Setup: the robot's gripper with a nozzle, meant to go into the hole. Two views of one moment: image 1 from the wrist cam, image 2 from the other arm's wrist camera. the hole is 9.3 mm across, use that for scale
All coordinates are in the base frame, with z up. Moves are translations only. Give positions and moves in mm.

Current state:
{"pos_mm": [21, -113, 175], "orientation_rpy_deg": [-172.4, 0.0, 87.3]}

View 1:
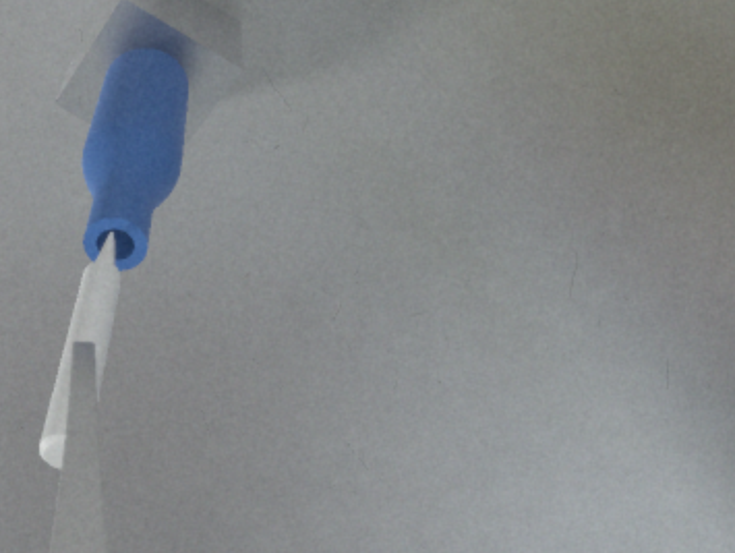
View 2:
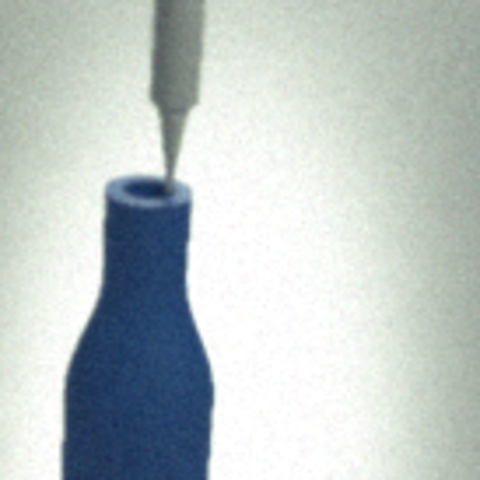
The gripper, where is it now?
[21, -113, 175]

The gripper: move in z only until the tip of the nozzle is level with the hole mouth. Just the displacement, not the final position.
[0, 0, 0]

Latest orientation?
[-172.4, 0.0, 87.3]
